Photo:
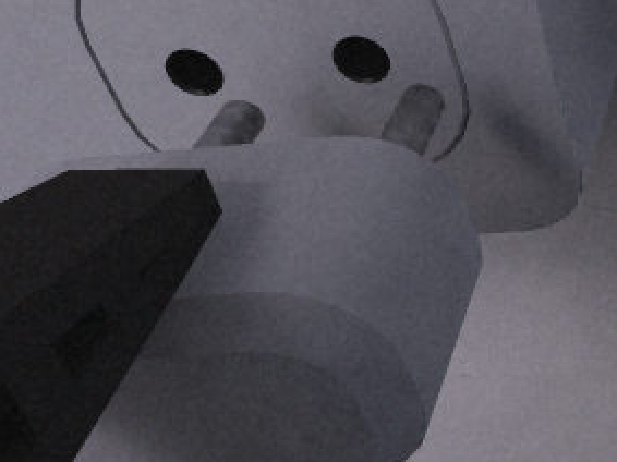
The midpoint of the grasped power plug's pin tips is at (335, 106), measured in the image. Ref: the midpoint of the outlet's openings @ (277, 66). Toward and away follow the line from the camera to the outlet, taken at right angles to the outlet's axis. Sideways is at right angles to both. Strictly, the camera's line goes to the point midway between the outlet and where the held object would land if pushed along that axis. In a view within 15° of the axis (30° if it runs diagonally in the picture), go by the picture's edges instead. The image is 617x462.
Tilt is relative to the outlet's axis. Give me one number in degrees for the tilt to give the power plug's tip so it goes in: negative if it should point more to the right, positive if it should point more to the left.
-2°
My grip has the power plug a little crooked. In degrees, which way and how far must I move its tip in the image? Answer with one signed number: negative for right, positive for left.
-2°
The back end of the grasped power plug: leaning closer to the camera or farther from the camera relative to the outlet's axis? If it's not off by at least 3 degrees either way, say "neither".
neither
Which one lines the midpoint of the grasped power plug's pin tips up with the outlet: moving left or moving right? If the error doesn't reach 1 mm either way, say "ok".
left
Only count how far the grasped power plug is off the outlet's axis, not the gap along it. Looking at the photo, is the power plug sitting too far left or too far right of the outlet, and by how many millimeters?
Too far right, 7.0 mm
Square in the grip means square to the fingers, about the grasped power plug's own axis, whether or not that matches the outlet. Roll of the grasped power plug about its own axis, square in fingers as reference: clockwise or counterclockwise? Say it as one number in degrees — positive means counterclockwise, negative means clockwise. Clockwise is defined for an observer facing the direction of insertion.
4
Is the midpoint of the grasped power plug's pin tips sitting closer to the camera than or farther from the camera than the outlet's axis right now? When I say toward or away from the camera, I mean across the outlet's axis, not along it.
closer
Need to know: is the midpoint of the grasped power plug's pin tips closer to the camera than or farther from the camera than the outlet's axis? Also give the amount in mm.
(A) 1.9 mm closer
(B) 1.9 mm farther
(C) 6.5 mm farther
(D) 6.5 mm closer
D
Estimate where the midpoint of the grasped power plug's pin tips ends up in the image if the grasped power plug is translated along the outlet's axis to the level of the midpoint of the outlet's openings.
(363, 63)
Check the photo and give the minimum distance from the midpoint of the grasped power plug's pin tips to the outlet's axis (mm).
9.6 mm
